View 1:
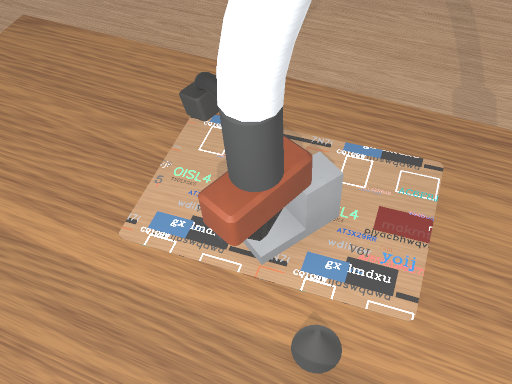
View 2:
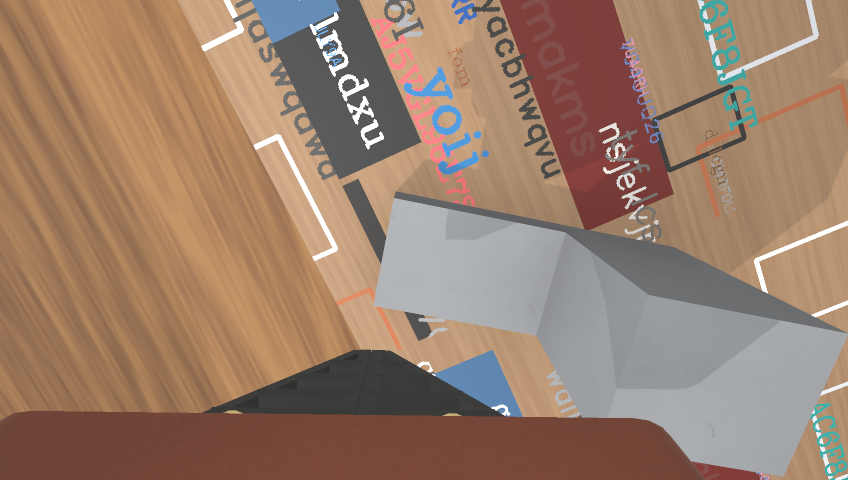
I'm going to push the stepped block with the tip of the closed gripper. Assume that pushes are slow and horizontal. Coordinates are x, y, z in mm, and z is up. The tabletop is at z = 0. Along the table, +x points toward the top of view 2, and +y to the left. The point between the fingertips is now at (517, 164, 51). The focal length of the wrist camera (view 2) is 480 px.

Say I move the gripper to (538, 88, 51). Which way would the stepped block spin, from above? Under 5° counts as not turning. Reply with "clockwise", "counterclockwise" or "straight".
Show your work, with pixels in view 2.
The push goes from (371, 358) to (656, 283).
In view 2, it goes mostly right.
The center of mass is at (603, 310). Projected to the push's height, it's at (631, 338).
The push's line passes above the center of mass.
Pushing right, above the center of mass, turns it clockwise.
Answer: clockwise

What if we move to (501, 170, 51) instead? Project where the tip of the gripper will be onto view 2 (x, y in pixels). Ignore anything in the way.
(350, 409)

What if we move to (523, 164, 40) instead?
(374, 321)

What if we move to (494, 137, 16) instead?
(457, 368)

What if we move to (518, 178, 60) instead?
(311, 373)

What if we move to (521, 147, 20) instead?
(430, 303)

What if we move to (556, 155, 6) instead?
(404, 191)

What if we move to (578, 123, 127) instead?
(751, 142)
